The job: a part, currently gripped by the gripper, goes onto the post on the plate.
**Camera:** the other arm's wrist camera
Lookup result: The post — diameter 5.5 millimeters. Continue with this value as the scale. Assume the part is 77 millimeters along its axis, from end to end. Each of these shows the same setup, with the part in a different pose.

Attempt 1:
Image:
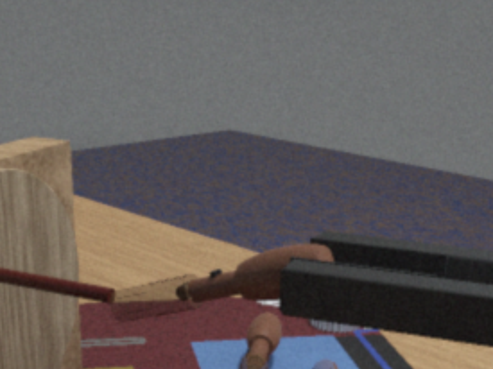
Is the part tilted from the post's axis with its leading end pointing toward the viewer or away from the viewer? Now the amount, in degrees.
Away, 10.0 degrees
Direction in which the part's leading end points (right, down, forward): [-0.85, 0.11, 0.51]

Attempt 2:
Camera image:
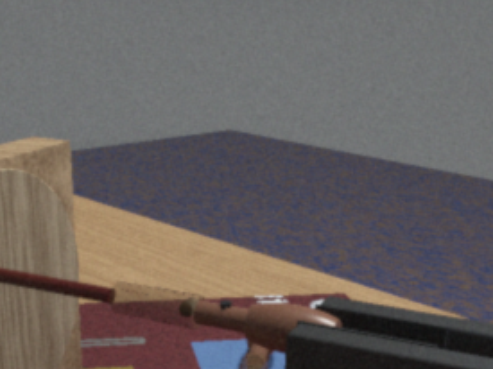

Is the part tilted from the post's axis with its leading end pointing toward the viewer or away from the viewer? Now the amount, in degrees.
0.0 degrees
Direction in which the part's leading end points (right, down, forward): [-0.91, -0.20, 0.36]

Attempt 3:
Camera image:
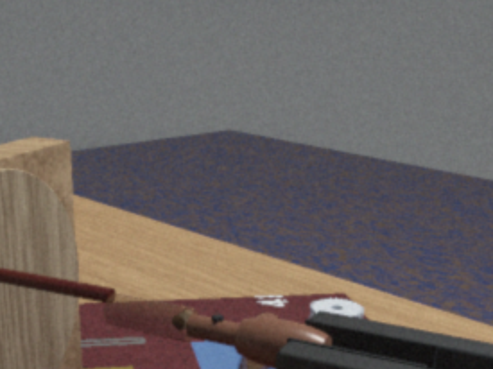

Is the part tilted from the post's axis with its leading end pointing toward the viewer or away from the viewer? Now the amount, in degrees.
Away, 1.9 degrees
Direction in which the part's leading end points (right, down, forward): [-0.89, -0.21, 0.39]

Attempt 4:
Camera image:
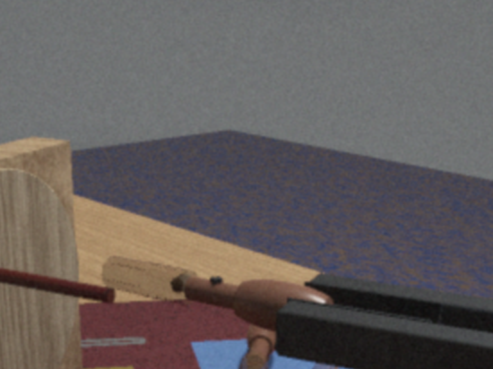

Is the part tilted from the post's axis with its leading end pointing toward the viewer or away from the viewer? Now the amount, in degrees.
Away, 3.3 degrees
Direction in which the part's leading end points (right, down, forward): [-0.88, -0.22, 0.41]
